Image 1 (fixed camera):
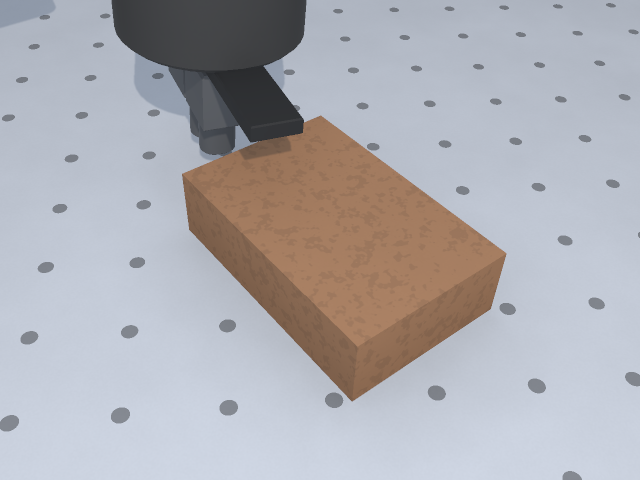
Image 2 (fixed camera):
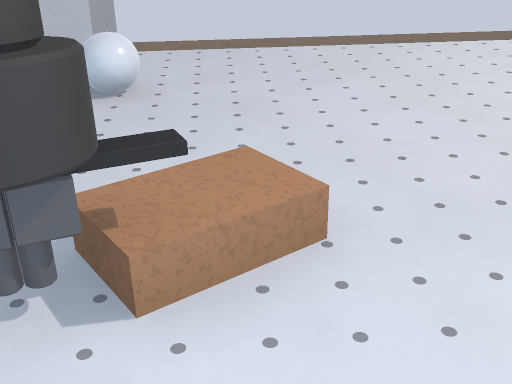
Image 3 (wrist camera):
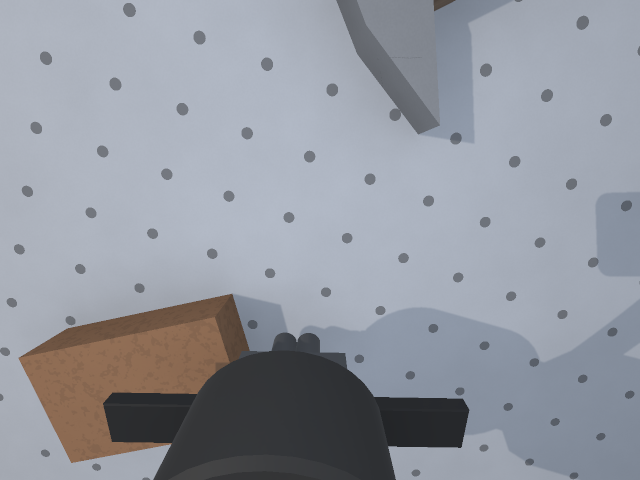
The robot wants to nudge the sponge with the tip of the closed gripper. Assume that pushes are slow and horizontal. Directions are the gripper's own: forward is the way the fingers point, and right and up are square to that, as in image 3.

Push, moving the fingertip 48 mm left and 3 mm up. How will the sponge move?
It slides, and turns counterclockwise by about 10° (seen from above).

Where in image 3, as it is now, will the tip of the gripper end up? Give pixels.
(205, 337)

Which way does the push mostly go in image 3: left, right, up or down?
left

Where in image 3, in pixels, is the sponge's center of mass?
(154, 375)
